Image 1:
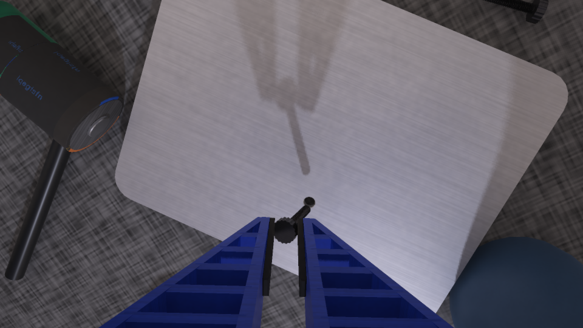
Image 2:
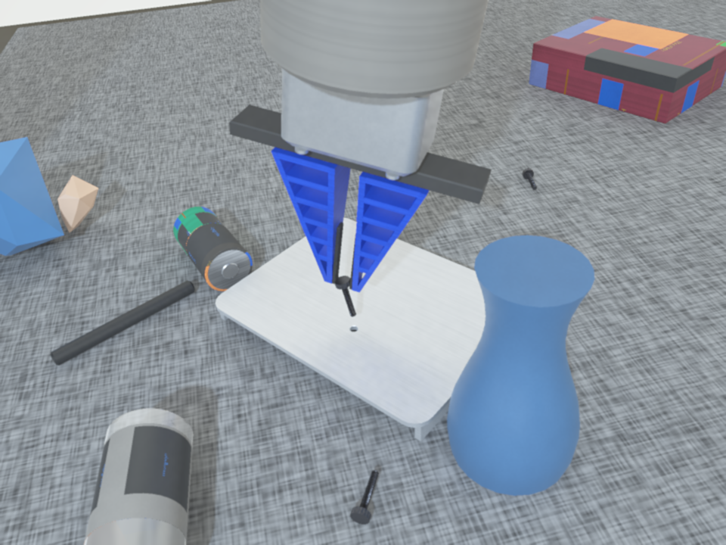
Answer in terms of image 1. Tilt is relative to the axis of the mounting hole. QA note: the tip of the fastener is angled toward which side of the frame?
Right
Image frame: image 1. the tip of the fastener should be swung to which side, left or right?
left
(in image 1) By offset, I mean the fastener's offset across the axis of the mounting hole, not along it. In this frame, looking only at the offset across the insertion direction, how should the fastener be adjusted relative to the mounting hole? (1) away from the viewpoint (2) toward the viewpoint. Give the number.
1
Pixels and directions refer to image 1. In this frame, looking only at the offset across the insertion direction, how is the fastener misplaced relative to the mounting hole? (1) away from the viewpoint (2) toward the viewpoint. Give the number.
2
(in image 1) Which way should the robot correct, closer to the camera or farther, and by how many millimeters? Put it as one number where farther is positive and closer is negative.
+1 mm
